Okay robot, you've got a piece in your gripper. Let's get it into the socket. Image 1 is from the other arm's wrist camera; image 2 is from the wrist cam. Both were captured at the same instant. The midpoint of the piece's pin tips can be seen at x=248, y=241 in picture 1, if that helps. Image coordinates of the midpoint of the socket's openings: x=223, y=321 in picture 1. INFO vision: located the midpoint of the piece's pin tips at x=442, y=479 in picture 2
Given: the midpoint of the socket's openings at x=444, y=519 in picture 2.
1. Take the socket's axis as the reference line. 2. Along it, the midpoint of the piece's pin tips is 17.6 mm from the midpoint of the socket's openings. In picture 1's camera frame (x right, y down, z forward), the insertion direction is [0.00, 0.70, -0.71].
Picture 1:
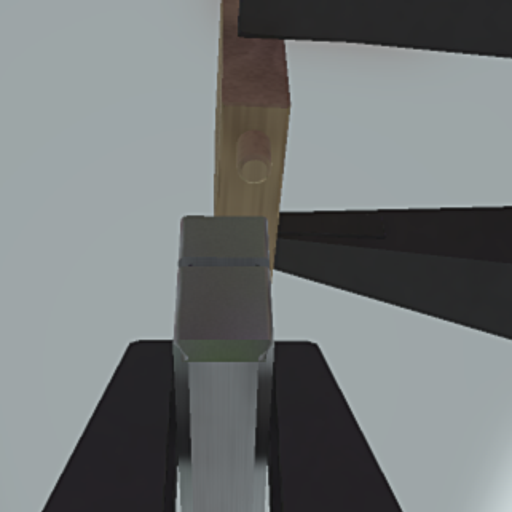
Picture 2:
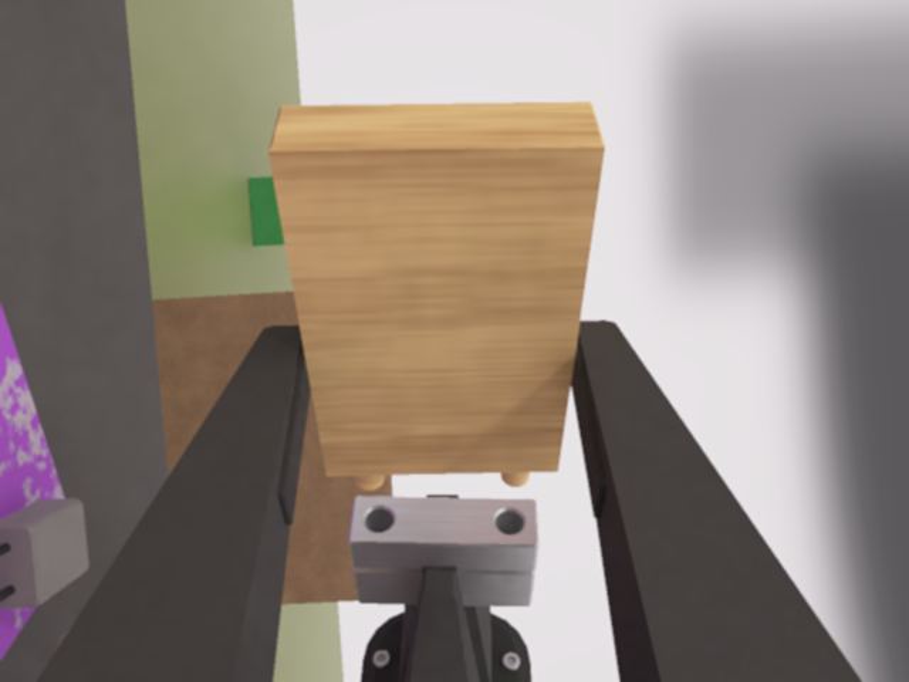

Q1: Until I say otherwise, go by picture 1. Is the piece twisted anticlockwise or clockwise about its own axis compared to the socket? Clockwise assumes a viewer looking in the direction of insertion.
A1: anticlockwise
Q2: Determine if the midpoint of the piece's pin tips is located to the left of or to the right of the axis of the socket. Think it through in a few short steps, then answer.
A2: Tip at x=248, y=241, socket at x=223, y=321
Gap along the axis ≈ 17.6 mm
Pushed straight in, it lands at x=250, y=321
Its miss has a component of 27.2 px to the right
Scale that way ≈ 7.45 px/mm
Offset = 27.2 / 7.45 = 3.7 mm
Answer: right
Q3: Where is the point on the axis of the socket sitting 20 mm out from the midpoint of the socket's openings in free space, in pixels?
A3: x=224, y=232
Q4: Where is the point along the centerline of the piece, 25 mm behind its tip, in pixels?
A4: x=246, y=151
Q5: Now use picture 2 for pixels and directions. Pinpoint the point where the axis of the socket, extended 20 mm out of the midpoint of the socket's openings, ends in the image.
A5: x=443, y=453
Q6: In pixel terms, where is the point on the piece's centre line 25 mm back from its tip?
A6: x=441, y=377
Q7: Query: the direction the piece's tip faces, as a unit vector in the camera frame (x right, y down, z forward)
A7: [0.00, 0.72, 0.70]
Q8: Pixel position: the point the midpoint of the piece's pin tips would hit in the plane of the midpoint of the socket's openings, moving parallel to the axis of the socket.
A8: x=443, y=537
